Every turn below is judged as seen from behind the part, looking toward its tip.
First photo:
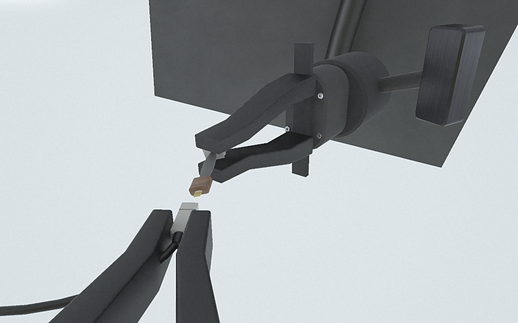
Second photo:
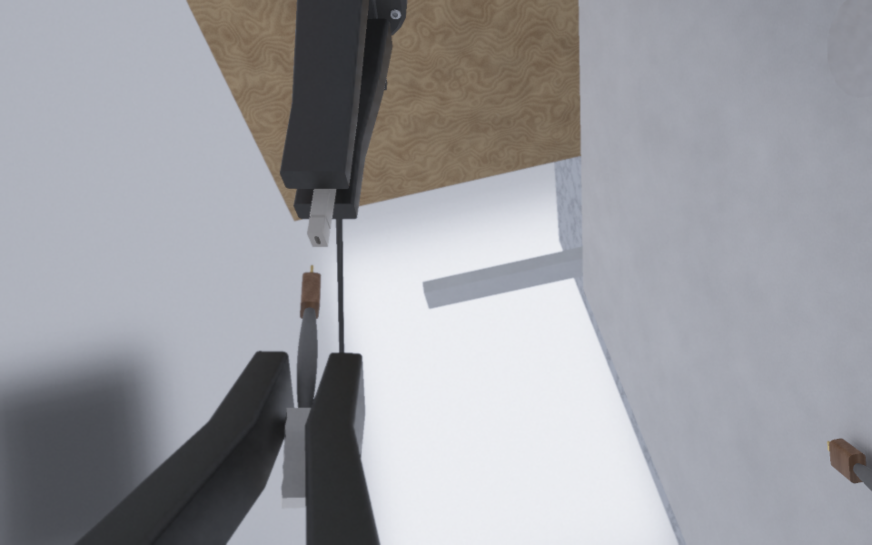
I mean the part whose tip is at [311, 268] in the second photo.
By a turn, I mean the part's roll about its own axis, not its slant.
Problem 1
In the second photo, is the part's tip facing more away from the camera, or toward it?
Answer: away

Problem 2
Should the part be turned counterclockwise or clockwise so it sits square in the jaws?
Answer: counterclockwise

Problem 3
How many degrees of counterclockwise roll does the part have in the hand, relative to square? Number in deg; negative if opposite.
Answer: -13.6
